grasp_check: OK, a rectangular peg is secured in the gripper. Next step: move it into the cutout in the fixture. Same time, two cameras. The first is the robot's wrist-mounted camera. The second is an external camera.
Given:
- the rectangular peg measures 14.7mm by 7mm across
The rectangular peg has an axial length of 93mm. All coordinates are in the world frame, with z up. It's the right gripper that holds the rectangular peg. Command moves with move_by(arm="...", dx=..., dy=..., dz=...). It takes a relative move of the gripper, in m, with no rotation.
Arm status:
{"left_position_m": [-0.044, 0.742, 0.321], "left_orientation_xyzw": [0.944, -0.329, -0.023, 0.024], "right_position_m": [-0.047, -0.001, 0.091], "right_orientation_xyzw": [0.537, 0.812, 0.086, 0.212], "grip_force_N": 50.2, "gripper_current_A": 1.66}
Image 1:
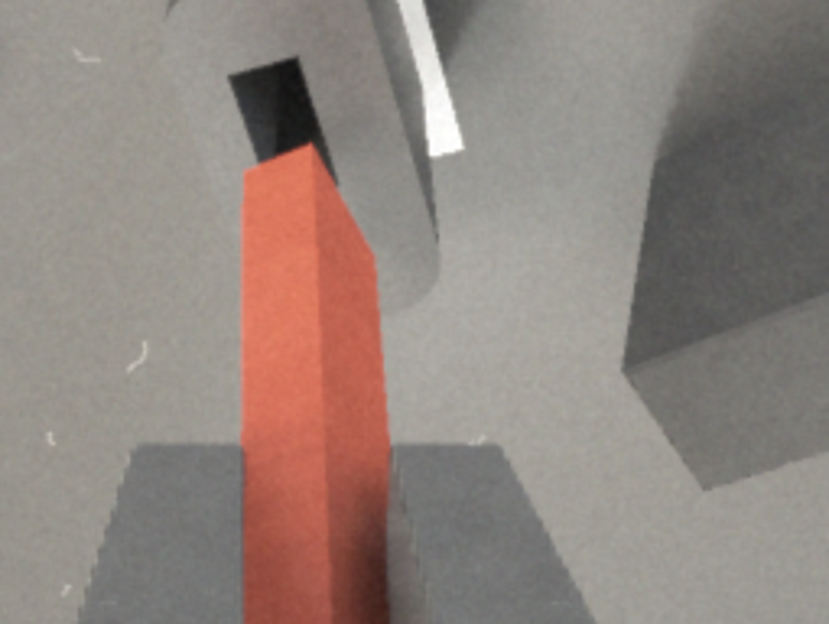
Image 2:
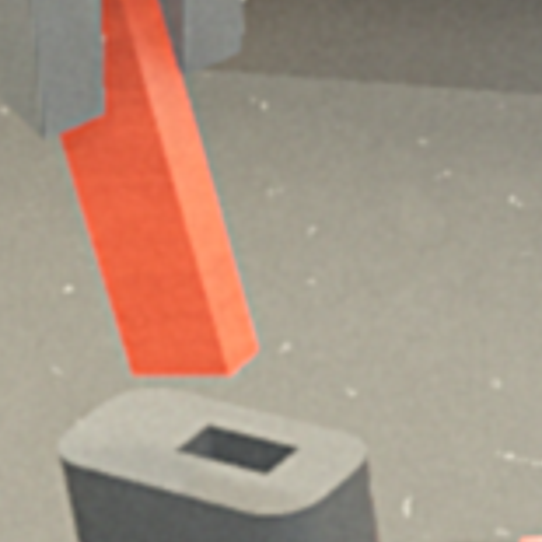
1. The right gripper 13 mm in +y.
move_by(arm="right", dx=0.000, dy=0.013, dz=0.000)
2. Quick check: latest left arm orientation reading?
[0.944, -0.329, -0.023, 0.024]
